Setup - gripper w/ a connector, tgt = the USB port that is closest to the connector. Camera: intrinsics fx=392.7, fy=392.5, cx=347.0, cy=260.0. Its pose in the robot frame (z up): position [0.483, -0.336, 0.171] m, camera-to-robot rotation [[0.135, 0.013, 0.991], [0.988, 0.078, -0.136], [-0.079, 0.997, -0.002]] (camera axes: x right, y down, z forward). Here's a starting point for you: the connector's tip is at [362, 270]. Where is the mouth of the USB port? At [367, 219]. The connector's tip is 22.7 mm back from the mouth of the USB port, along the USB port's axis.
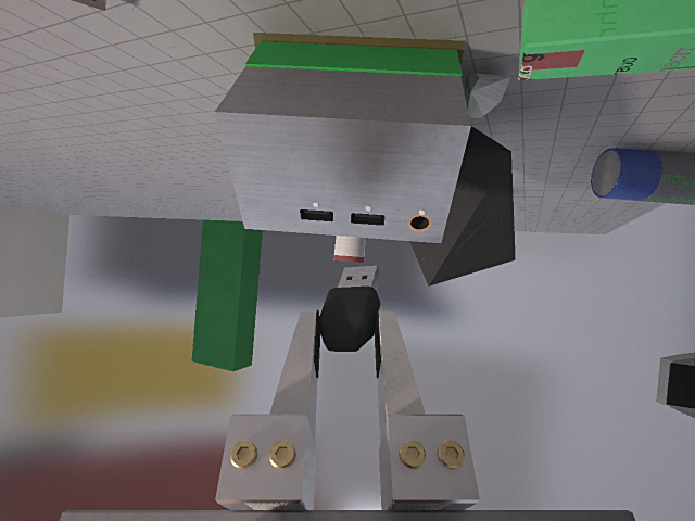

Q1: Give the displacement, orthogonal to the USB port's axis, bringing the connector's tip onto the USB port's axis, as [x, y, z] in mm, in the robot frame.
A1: [-2.6, 0.4, -2.3]
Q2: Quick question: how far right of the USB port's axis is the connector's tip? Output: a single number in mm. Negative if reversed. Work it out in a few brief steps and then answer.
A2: Tip at [362, 270], USB port at [367, 219]
Gap along the axis ≈ 22.7 mm
Pushed straight in, it lands at [366, 226]
Its miss has a component of 0.1 px left
Scale that way ≈ 2.65 px/mm
Offset = 0.1 / 2.65 = 0.0 mm
=> 0.0
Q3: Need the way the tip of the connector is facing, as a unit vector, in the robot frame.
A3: [0.73, 0.08, -0.68]
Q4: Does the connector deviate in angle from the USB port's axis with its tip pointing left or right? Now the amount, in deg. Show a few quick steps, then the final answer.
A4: Tip at [362, 270]
30 mm back along its center line: [341, 342]
If it were straight, that would be at [354, 348]
The difference has a component of 13.2 px left
At about 3.45 px/mm, that's 13.2 / 3.45 = 3.8 mm
Its rear end leans asin(3.8 / 30) = 7° that way, so its tip points right
=> Right, 7°
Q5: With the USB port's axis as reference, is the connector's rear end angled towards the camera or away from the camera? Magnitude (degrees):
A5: Towards, 4°
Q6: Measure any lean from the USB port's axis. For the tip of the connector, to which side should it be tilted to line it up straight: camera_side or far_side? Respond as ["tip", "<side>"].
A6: ["tip", "camera_side"]
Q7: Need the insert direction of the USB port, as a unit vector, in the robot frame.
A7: [0.67, -0.05, -0.74]
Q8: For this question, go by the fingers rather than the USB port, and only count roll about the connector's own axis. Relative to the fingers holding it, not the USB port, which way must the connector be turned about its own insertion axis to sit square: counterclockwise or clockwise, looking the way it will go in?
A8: Clockwise
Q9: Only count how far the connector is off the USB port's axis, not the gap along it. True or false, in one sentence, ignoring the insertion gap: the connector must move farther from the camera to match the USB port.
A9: False, it must not move farther from the camera.
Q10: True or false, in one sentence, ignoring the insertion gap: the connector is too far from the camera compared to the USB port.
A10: True, it is too far from the camera.
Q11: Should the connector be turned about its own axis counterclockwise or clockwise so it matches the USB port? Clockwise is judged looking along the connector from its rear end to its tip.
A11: Clockwise
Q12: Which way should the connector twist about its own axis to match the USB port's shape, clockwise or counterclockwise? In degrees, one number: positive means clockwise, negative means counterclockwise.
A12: +19
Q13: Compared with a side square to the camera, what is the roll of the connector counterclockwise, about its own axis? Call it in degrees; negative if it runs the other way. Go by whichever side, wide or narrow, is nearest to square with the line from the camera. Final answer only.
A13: +28
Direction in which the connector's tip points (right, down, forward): [0.23, -0.67, 0.71]
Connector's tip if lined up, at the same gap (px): [363, 264]
